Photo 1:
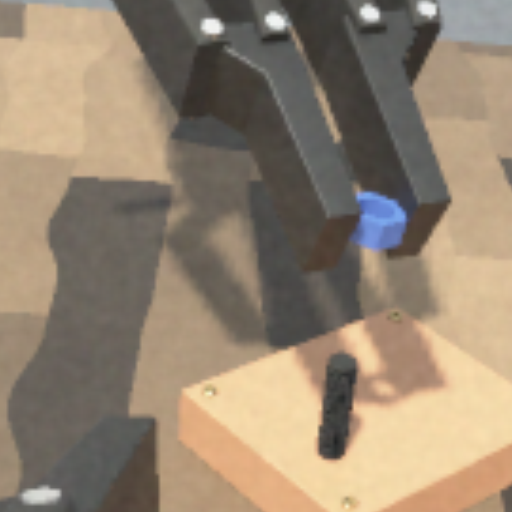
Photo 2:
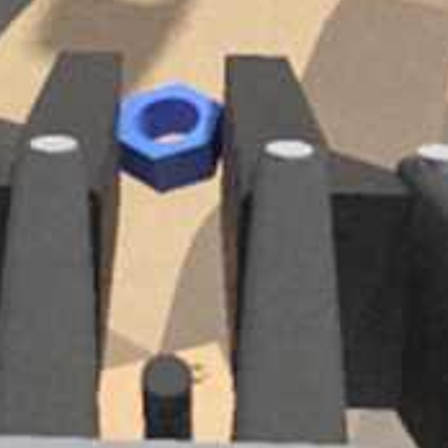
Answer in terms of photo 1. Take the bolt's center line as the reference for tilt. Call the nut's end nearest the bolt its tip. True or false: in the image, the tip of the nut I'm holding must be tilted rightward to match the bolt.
True
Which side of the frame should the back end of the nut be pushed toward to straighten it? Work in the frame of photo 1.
Left
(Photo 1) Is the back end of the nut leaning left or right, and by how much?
Right, 7°
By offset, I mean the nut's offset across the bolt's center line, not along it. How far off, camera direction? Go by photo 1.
6.6 mm too close to the camera.
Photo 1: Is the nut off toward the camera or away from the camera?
toward the camera
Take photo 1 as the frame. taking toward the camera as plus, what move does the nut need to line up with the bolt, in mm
-6.6 mm
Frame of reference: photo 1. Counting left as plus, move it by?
1.9 mm
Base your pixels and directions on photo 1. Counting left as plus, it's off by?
-1.9 mm
